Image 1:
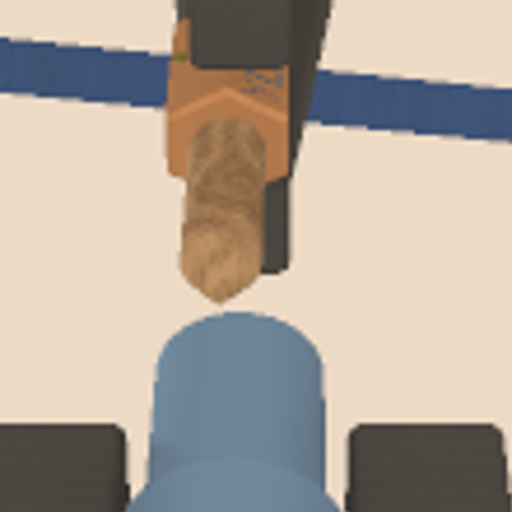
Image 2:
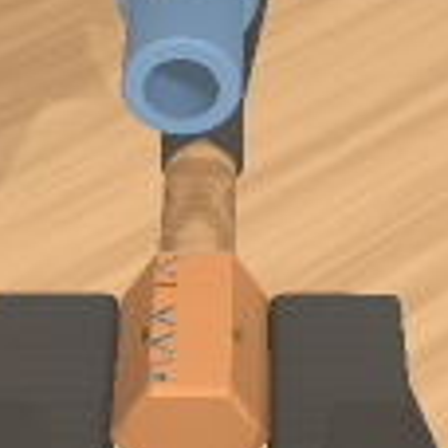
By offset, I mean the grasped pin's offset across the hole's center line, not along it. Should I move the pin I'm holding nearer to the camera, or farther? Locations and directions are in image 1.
I should move it nearer.
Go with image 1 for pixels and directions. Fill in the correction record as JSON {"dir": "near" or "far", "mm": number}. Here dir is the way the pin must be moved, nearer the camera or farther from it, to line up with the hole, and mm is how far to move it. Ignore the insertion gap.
{"dir": "near", "mm": 2}
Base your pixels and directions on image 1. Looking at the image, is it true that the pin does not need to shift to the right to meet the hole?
No
